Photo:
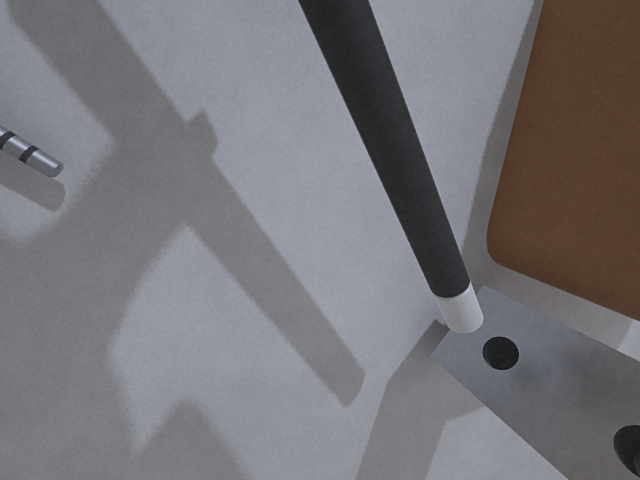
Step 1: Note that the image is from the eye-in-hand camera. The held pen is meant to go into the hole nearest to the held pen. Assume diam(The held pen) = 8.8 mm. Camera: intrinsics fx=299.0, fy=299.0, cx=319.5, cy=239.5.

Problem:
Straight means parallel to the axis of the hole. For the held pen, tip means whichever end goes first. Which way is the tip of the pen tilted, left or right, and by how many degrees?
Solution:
Left, 15 degrees
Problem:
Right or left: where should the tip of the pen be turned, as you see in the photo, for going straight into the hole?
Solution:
right
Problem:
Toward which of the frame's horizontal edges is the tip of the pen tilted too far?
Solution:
Toward the bottom edge
